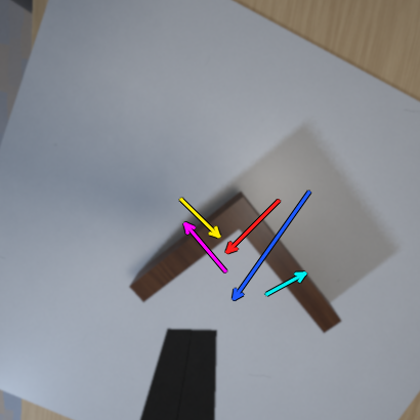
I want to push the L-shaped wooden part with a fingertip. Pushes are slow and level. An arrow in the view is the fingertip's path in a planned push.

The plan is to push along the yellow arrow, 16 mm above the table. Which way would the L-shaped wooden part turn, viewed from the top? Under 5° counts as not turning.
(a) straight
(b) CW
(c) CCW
a
